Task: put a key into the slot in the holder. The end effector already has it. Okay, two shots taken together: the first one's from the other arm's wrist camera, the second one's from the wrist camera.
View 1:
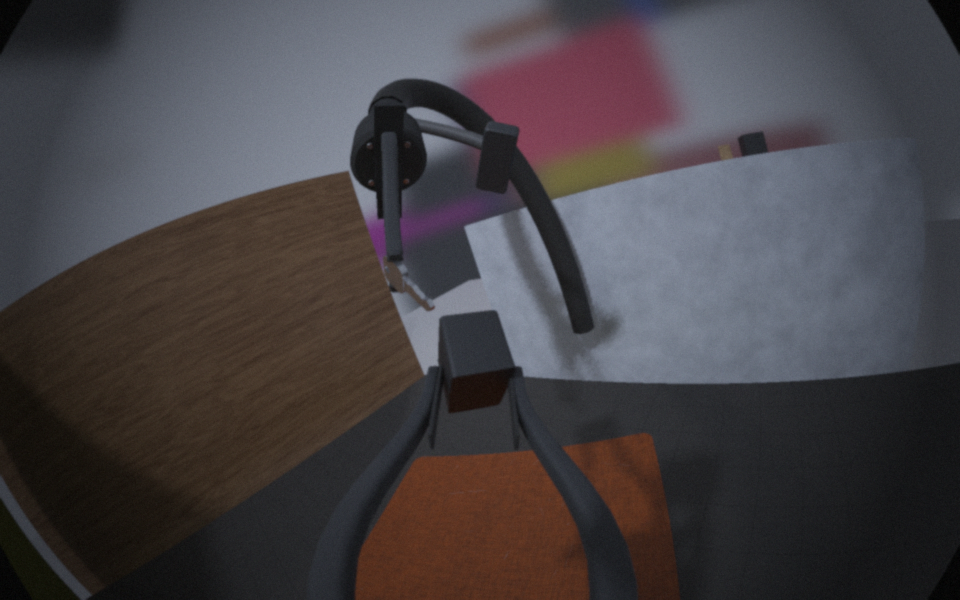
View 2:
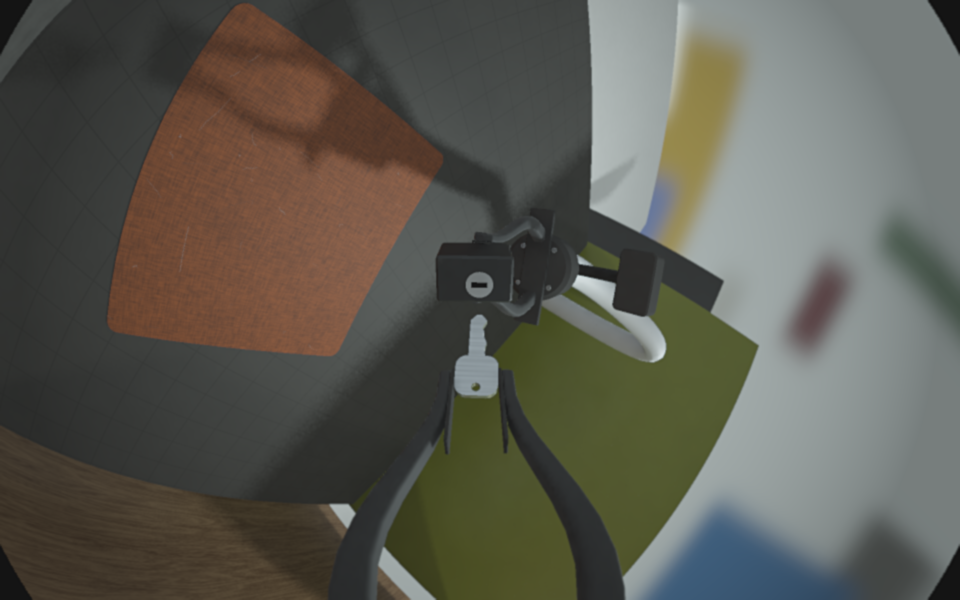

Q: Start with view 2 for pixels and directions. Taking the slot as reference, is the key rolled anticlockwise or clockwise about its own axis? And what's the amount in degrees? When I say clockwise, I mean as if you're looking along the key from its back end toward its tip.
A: anticlockwise, 2 deg
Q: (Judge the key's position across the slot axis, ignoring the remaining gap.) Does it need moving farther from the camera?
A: No.
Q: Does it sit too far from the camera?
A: Yes.
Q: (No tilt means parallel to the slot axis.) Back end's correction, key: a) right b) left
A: a
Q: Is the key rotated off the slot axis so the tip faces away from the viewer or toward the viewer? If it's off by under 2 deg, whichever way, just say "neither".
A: toward
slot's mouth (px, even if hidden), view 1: (459, 334)
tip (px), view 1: (432, 308)
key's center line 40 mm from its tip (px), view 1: (386, 264)
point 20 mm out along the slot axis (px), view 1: (451, 300)
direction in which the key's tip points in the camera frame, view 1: [0.70, 0.58, -0.42]
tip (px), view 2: (479, 316)
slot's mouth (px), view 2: (479, 285)
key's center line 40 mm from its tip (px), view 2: (475, 396)
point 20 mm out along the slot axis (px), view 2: (479, 300)
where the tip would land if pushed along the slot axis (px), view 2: (479, 302)
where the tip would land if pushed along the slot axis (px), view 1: (438, 336)
